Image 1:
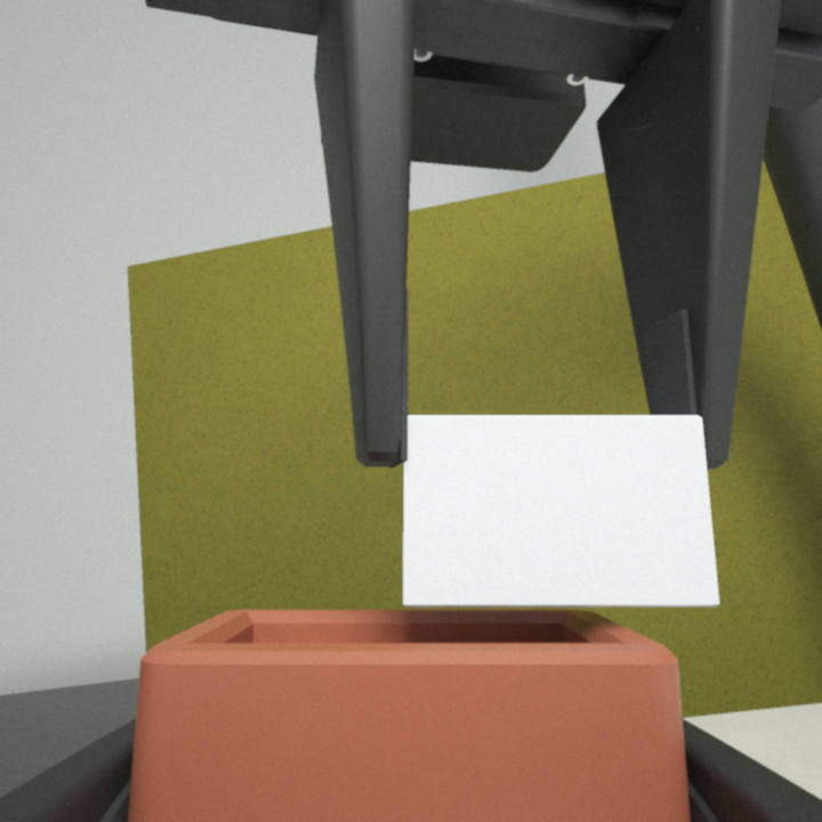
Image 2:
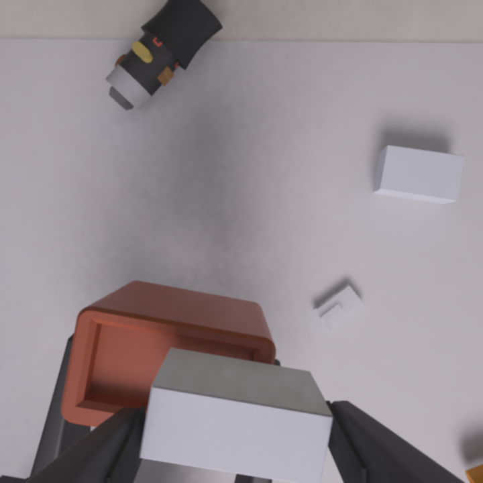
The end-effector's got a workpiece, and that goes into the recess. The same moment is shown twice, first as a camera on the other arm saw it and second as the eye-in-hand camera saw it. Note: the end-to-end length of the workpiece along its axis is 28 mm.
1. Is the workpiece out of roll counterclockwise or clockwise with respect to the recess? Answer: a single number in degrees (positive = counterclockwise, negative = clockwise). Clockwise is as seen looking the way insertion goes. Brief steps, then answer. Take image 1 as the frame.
Across its leading end, its midline runs from [406, 599] to [687, 599]
Matched to the recess, that would run from [406, 599] to [688, 599]
So it's rolled about 0°
=> 0

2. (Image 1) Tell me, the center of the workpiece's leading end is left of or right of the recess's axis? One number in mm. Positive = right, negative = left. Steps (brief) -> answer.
Leading end at [547, 599], recess at [407, 624]
Gap along the axis ≈ 3.3 mm
Pushed straight in, it lands at [548, 622]
Its miss has a component of 141.0 px right
Scale that way ≈ 6.61 px/mm
Offset = 141.0 / 6.61 = 21.3 mm
=> 21.3

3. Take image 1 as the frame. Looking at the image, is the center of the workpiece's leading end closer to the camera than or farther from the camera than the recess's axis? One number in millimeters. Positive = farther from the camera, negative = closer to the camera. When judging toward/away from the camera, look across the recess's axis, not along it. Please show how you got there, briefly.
Image 1: leading end at [547, 599], recess at [407, 624]
Image 2: leading end at [235, 386], recess at [168, 377]
Let g be the gap along the axis, d the offset away from image 1's camera, and s the offset to the right in image 1
s ≈ 21.3 mm
In image 1 it looks 3.6 mm out along the axis: 0.99 g + 0.15 d - 0.02 s = 3.6
In image 2 it looks -4.9 mm out along the axis: 0.42 g - 0.9 d - 0.09 s = -4.9
Solving: g = 3.3 mm, d = 4.9 mm
=> 4.9

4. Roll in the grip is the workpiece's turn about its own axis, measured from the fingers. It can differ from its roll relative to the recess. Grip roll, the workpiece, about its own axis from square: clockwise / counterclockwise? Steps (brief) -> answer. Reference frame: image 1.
Across its leading end, its midline runs from [406, 599] to [687, 599]
Square in the fingers, that would run from [409, 603] to [673, 596]
So it's rolled about 11° clockwise
=> clockwise
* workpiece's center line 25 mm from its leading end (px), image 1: [540, 439]
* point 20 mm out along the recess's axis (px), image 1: [407, 490]
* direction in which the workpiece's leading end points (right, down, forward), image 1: [0.00, 0.98, -0.19]
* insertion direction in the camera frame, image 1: [0.00, 0.98, -0.19]
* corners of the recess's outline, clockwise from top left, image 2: [95, 324], [254, 353], [240, 430], [81, 402]
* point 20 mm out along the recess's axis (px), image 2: [155, 408]
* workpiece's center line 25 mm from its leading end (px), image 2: [236, 431]
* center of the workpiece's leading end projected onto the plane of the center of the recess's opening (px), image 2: [235, 382]

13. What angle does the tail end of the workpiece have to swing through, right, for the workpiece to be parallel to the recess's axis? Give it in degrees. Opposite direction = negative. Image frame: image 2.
0
